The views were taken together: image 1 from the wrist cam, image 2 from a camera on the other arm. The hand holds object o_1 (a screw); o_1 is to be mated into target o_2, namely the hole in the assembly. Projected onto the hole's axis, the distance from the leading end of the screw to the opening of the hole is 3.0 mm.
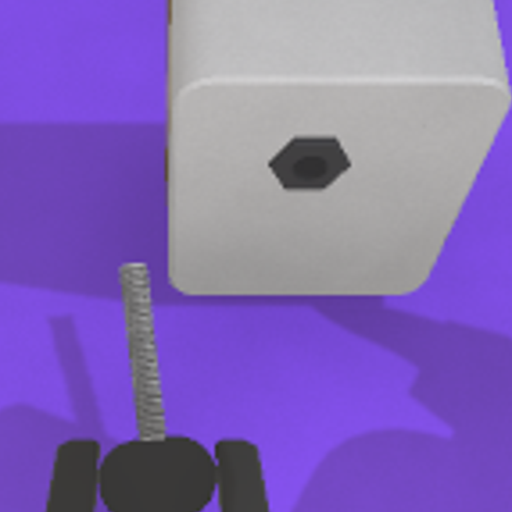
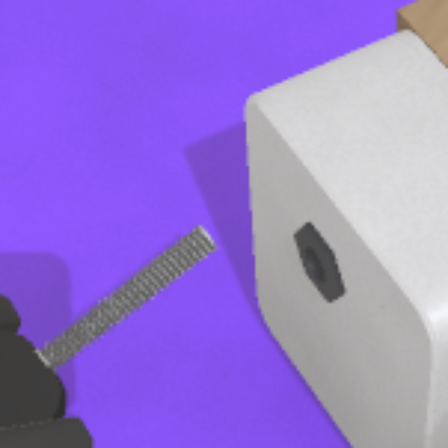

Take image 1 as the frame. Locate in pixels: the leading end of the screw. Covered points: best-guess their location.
(133, 268)
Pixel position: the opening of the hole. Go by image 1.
(310, 168)
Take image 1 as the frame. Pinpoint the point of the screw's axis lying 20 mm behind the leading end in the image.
(146, 381)
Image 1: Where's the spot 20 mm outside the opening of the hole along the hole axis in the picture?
(319, 281)
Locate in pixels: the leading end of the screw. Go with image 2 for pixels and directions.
(208, 236)
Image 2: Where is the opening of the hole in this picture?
(315, 264)
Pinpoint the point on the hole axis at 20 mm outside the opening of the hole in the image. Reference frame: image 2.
(179, 329)
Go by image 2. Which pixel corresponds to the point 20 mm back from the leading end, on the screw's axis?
(100, 319)
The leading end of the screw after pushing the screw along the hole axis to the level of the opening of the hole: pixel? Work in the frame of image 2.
(225, 228)
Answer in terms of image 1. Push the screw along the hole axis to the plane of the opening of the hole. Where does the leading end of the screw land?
(133, 253)
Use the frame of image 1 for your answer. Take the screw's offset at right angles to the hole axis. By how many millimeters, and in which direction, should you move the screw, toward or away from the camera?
19.0 mm toward the camera
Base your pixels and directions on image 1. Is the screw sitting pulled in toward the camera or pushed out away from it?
Pushed out away from the camera, 19.0 mm.
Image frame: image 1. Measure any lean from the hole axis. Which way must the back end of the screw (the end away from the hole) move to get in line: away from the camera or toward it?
Toward it
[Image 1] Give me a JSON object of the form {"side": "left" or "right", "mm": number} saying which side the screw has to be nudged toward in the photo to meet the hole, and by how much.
{"side": "right", "mm": 28.4}
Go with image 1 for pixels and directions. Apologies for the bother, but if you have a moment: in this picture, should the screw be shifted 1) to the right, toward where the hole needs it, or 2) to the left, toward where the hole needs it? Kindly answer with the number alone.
1
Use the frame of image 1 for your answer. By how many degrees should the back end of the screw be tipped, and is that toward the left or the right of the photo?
5°, toward the left.
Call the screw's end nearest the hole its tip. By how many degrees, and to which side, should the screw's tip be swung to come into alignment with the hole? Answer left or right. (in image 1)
5 degrees, right
